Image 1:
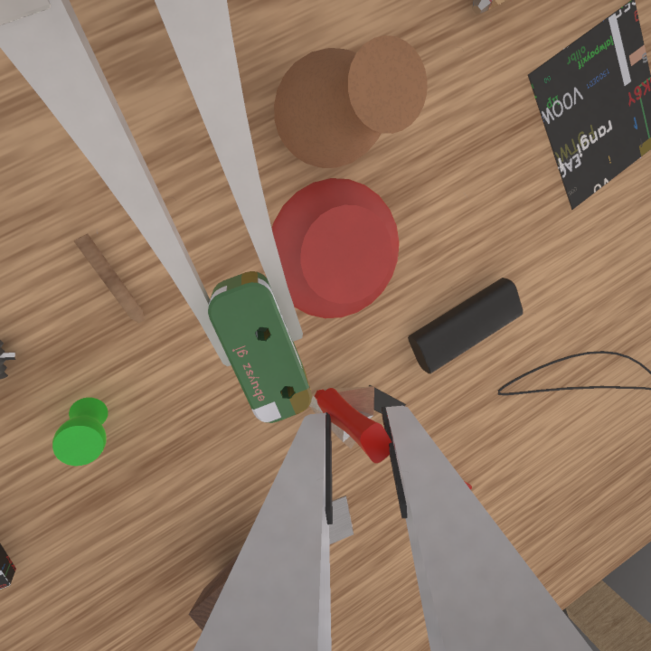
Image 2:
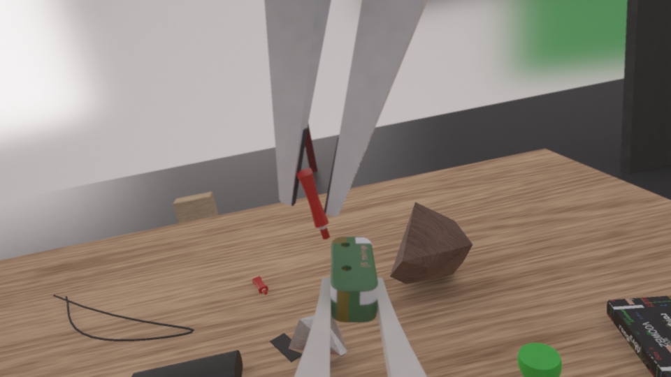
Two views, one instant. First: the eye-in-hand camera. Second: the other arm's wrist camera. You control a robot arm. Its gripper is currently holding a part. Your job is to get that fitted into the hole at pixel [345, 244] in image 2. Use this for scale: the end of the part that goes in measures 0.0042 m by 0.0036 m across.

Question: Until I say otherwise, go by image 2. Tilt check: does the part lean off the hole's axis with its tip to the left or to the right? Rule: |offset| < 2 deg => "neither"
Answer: Right
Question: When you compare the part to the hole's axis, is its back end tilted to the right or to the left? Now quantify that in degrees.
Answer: 16 deg left
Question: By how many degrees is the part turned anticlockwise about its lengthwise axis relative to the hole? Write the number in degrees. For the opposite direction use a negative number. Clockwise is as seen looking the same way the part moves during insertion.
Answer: +9
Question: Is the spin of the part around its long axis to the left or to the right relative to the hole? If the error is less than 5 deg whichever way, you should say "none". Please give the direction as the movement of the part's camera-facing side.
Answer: Right
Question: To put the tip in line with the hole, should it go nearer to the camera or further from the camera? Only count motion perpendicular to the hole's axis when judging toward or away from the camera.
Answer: Nearer
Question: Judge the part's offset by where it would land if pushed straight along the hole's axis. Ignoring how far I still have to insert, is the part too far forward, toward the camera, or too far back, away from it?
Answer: It's too far back.
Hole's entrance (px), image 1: (287, 392)
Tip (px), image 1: (320, 394)
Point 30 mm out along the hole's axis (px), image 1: (298, 448)
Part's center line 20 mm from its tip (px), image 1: (350, 420)
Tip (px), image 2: (326, 237)
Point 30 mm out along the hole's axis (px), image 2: (346, 184)
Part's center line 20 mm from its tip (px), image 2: (313, 200)
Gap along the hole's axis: 2 mm
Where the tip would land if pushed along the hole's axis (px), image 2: (326, 240)
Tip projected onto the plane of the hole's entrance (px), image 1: (319, 392)
